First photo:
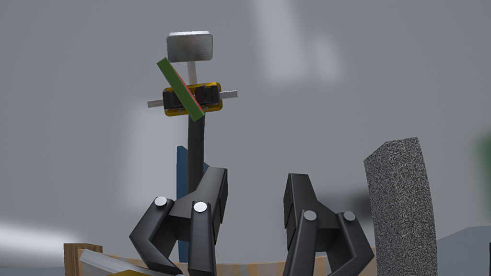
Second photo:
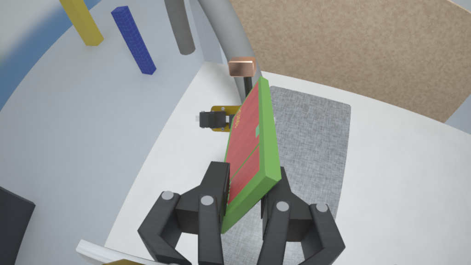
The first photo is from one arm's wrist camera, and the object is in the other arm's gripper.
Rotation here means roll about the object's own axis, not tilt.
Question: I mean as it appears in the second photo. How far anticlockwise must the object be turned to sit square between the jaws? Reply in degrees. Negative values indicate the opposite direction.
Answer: 27
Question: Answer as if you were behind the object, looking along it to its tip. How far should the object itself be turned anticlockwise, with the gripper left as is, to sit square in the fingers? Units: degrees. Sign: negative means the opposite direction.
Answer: 27
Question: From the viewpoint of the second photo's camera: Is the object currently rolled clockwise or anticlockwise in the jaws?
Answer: clockwise
